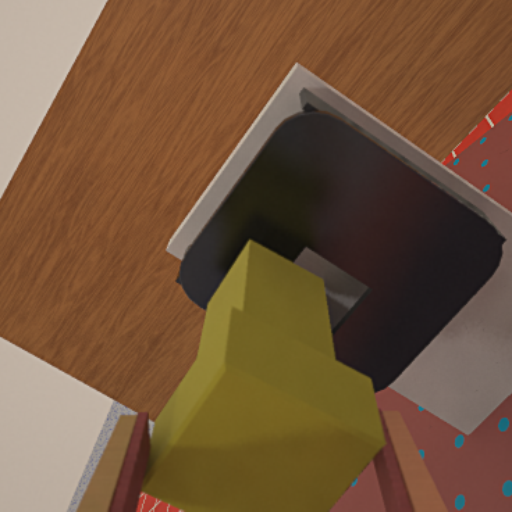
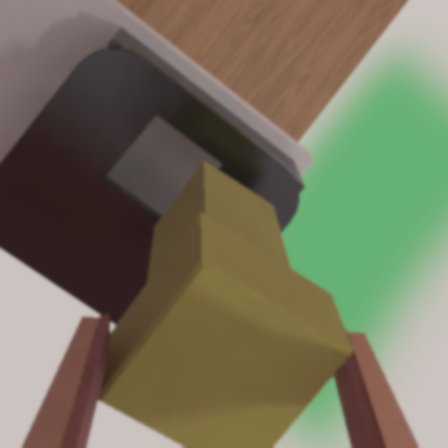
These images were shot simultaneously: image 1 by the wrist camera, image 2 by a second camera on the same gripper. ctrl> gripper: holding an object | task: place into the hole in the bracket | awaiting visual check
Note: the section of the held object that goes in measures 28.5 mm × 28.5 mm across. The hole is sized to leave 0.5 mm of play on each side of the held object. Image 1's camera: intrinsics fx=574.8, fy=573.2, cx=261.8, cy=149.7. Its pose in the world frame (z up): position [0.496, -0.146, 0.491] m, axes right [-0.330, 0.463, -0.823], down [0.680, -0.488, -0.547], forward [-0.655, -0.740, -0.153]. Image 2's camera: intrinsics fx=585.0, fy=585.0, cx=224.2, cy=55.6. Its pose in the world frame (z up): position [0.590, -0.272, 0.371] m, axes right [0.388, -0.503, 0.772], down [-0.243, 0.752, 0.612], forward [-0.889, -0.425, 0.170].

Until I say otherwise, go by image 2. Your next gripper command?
Turn the object 4.0° clockwise, as seen from its rear end. Shift the object 17.5 mm left and 10.5 mm to the near side. Then slide it straight in.
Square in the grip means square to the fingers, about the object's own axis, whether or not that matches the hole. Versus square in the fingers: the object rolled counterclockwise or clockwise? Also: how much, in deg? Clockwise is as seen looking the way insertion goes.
31.0° clockwise
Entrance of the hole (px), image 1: (315, 298)
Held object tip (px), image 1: (265, 291)
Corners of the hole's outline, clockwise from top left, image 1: (306, 246), (372, 289), (323, 346), (258, 306)
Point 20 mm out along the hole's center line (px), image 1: (319, 331)
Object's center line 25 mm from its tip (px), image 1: (263, 336)
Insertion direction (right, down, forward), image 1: [0.02, -0.30, 0.95]
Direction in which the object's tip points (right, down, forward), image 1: [0.02, -0.30, 0.95]
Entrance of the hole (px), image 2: (163, 172)
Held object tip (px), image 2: (214, 216)
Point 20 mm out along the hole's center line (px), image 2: (160, 197)
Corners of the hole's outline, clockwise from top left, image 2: (156, 115), (223, 165), (170, 226), (104, 178)
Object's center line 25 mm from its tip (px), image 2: (216, 256)
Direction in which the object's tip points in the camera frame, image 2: [-0.05, -0.21, 0.98]
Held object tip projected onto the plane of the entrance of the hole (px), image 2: (212, 200)
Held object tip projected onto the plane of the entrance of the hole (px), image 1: (265, 274)
